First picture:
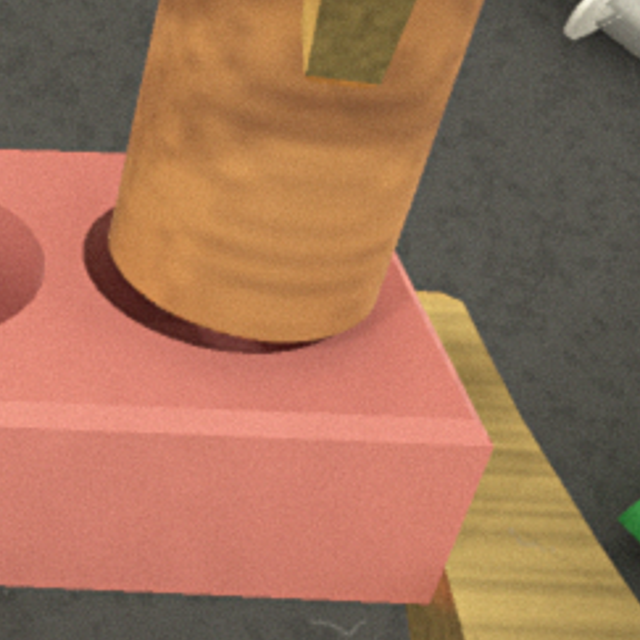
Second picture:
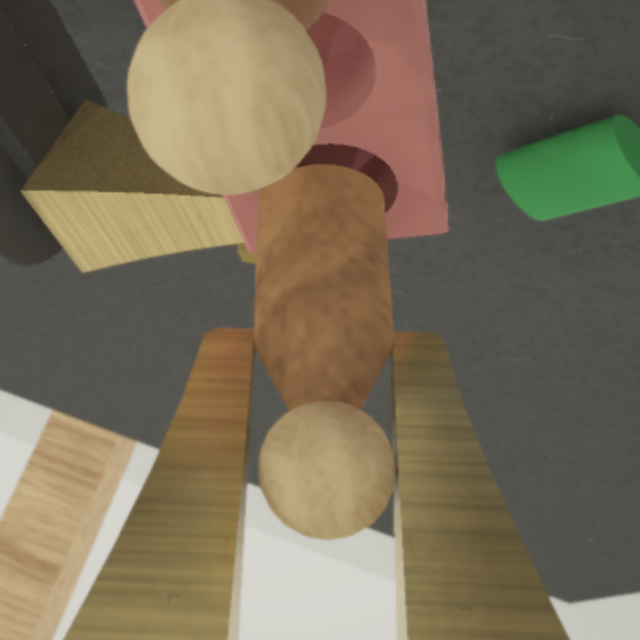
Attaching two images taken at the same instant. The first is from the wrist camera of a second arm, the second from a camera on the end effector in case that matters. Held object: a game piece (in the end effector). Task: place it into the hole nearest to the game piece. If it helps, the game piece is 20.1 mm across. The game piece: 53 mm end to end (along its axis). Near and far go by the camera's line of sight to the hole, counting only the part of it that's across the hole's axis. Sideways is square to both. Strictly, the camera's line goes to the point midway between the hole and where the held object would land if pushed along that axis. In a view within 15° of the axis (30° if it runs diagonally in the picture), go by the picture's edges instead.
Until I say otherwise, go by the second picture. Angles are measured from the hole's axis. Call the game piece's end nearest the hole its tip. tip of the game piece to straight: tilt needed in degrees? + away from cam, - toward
+2.5°

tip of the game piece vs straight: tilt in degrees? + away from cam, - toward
-2.5°

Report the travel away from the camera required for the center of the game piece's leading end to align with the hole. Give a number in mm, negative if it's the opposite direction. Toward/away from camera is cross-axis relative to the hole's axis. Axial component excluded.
-1.3

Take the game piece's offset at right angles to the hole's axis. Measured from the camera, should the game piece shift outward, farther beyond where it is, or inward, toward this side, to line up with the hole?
Inward

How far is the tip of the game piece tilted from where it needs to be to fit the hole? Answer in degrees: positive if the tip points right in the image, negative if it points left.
-2.3°

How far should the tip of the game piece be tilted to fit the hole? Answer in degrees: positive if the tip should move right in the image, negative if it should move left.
+2.3°

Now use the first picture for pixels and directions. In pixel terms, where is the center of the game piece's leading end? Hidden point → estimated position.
(239, 264)

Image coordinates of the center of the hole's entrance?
(218, 265)

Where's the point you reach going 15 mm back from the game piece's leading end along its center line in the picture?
(288, 91)

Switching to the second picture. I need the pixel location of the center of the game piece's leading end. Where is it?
(320, 203)

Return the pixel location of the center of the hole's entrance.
(330, 190)

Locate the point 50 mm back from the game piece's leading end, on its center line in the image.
(327, 516)

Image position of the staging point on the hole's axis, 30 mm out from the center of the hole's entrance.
(327, 356)

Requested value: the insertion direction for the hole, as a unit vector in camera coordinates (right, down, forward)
[0.06, -0.84, 0.54]

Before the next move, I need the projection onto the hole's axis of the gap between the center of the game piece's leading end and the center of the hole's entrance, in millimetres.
1.5 mm

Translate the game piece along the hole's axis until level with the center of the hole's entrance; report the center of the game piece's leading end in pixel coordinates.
(320, 196)

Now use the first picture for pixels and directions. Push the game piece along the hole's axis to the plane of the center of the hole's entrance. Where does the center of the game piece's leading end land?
(235, 279)
